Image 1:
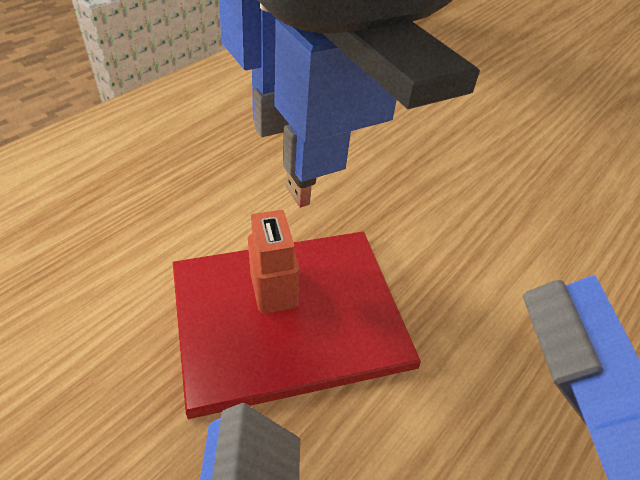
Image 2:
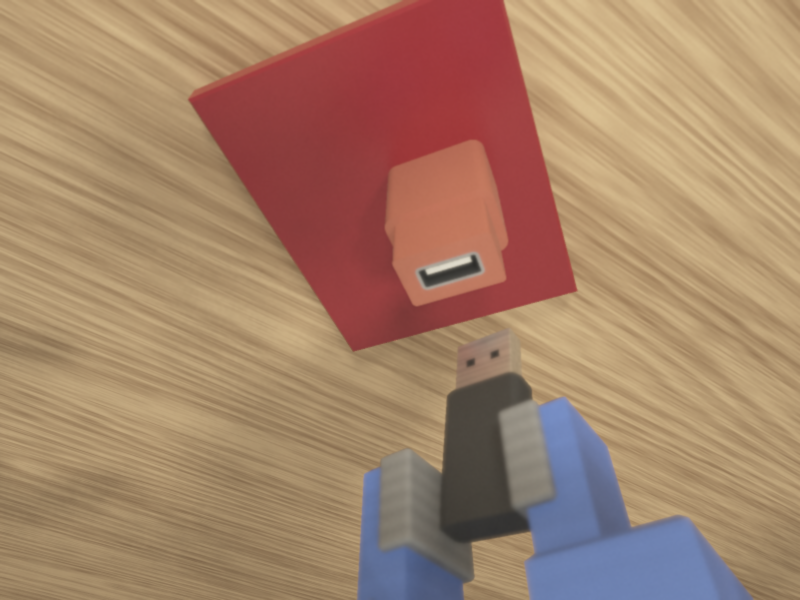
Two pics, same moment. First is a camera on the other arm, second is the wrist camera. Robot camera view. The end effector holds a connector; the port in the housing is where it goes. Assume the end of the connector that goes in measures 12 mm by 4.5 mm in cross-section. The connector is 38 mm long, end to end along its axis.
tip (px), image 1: x=297, y=195
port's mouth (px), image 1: x=272, y=230
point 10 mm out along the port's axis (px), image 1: x=271, y=211
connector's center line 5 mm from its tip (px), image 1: x=298, y=186
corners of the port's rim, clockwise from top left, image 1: x=263, y=219, x=275, y=218, x=281, y=240, x=268, y=242
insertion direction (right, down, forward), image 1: [-0.04, 0.69, 0.72]
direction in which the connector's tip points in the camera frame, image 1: [-0.08, 0.61, 0.79]
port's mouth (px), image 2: x=449, y=271
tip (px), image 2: x=488, y=343
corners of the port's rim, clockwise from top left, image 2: x=417, y=271, x=475, y=253, x=481, y=271, x=425, y=287
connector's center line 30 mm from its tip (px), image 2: x=488, y=479
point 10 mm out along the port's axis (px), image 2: x=452, y=303
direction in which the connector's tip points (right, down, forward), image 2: [0.11, -0.69, 0.71]
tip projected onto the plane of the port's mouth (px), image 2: x=482, y=302
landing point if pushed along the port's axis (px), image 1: x=297, y=218

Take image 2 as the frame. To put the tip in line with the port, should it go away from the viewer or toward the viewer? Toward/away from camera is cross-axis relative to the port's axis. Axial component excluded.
toward

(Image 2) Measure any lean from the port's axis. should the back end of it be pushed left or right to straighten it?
right

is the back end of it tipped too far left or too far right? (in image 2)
left

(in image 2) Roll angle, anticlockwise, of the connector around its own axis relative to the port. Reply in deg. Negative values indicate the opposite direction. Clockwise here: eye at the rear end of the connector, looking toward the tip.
14

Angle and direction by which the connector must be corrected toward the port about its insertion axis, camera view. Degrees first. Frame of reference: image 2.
14° clockwise

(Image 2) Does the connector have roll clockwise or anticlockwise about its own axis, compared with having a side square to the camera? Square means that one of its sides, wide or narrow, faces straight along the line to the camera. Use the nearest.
anticlockwise

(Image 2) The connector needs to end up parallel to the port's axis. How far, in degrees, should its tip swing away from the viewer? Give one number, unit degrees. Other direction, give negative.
2

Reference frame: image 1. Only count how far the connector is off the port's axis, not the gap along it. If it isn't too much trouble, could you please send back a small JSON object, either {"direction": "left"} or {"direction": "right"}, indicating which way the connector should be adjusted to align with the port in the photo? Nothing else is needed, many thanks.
{"direction": "left"}

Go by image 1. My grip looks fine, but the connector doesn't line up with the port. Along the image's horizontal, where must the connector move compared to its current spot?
To the left of it.

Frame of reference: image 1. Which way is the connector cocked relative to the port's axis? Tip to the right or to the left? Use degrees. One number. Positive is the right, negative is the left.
-2
